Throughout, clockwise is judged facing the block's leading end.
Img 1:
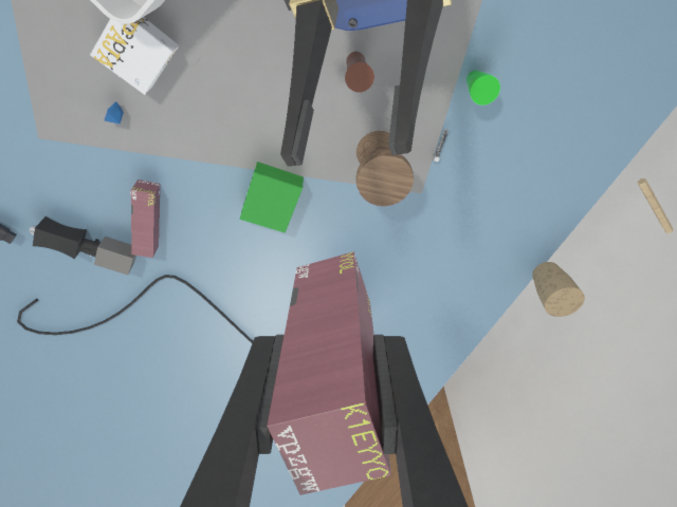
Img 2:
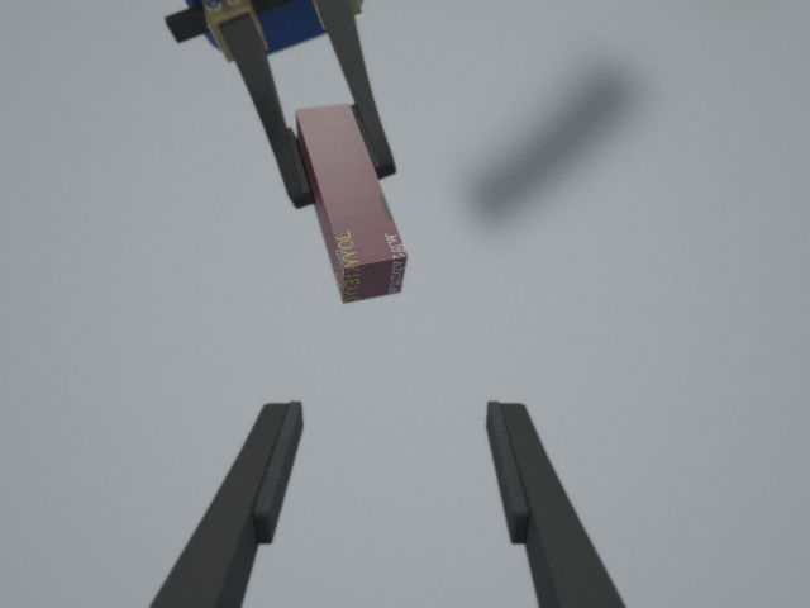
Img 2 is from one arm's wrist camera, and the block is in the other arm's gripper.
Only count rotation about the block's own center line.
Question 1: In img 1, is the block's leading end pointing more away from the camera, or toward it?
away
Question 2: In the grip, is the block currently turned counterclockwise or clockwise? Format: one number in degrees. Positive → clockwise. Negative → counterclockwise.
17
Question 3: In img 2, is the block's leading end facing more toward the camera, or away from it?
toward
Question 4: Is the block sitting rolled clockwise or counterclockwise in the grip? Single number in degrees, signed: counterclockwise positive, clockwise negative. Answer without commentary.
-17
